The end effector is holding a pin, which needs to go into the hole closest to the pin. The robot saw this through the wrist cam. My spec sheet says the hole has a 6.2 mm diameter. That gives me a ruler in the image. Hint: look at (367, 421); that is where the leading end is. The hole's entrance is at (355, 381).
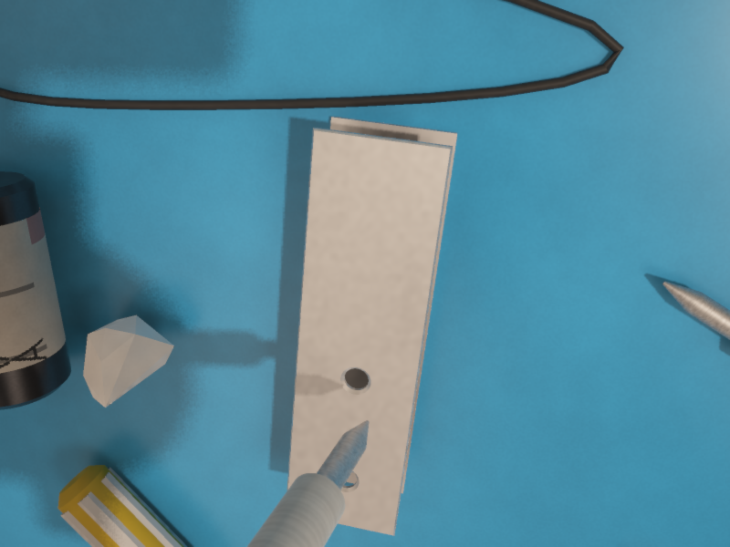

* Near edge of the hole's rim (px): (359, 370)
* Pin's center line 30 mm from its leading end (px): (313, 505)
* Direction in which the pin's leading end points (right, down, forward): [0.34, -0.32, 0.88]
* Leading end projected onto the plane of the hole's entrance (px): (379, 385)
